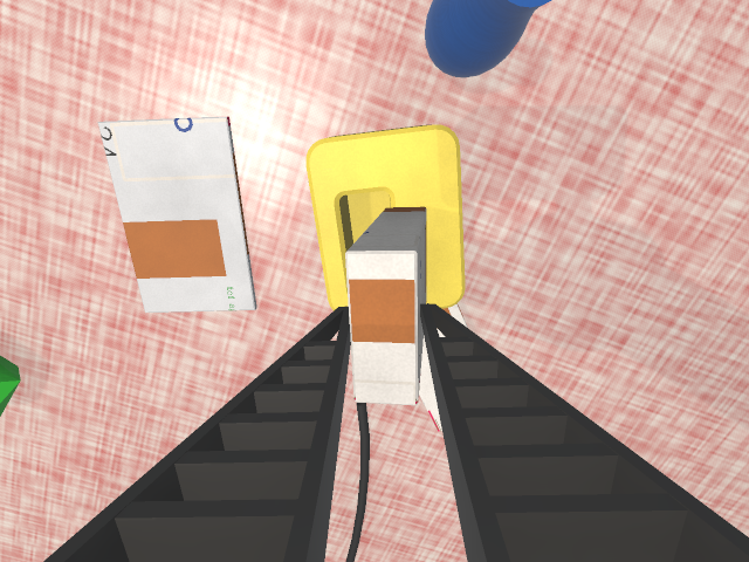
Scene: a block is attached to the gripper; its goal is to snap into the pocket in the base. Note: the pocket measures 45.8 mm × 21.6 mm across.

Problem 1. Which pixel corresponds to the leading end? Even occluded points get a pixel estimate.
(406, 255)
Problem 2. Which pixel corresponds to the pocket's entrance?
(369, 246)
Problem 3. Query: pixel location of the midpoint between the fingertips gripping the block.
(386, 311)
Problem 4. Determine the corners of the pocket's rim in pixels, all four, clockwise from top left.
(337, 196), (389, 190), (399, 293), (351, 297)
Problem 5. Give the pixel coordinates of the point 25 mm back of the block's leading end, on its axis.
(401, 272)
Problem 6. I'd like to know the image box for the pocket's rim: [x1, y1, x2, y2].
[337, 190, 399, 297]
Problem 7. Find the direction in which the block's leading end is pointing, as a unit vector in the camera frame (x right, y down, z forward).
[0.15, -0.30, 0.94]
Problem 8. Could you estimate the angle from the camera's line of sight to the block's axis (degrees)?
14
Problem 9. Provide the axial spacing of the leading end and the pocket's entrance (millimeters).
4
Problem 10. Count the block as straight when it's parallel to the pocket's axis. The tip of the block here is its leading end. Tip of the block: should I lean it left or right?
Left.
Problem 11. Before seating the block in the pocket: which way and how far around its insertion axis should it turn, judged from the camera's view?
counterclockwise 4°
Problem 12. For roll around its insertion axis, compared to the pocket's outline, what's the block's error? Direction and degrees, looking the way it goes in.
Clockwise 4°
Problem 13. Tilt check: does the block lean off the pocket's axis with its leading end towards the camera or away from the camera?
away
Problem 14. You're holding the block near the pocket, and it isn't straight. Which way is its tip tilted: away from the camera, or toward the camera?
away
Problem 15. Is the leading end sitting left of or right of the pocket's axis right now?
right
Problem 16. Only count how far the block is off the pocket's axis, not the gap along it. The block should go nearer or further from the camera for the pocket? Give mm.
Nearer, 4 mm.
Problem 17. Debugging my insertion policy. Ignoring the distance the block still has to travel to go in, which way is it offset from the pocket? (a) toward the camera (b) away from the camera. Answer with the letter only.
b
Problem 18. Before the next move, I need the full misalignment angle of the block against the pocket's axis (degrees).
8
